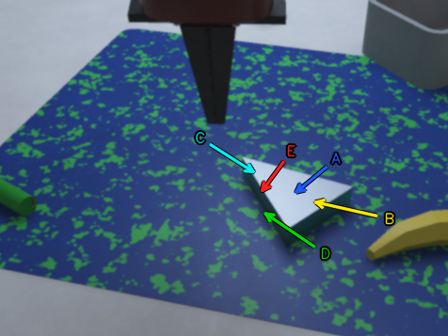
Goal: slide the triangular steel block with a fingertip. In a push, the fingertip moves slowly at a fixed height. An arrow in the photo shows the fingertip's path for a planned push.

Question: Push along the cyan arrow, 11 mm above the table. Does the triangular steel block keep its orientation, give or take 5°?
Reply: Yes
